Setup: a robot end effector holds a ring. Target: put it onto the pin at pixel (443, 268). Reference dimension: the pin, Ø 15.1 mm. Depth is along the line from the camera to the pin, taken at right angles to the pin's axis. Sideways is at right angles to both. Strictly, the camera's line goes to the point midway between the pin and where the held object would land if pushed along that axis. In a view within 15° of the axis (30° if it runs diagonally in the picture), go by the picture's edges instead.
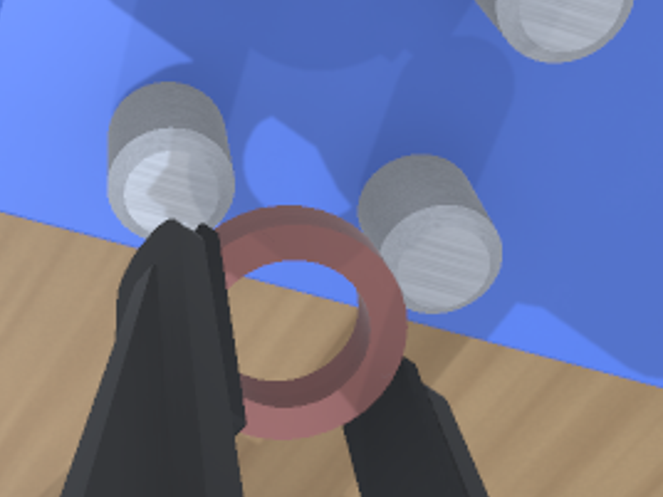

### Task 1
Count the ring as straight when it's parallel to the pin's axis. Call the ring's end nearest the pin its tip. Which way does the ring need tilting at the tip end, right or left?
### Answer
Right

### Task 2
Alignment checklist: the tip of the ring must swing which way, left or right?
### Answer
right

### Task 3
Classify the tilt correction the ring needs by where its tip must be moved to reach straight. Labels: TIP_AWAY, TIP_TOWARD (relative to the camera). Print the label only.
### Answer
TIP_TOWARD

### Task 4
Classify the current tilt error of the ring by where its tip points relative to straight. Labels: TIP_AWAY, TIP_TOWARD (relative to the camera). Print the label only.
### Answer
TIP_AWAY

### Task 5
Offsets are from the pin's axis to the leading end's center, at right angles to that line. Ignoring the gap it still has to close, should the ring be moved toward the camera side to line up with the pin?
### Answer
No

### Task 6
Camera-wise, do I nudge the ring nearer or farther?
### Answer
farther

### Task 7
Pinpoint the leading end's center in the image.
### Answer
(280, 311)

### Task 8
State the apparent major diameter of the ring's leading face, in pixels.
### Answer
228

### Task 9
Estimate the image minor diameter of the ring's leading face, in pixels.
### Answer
204

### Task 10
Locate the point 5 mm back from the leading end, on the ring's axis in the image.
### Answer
(287, 330)

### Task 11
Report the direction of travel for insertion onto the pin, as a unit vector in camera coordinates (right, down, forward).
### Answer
[0.00, -0.47, 0.88]

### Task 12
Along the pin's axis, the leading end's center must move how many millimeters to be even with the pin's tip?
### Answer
11.8 mm

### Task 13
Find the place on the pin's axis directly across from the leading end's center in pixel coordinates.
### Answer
(467, 320)

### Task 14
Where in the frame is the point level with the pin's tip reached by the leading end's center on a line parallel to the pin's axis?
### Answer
(269, 260)
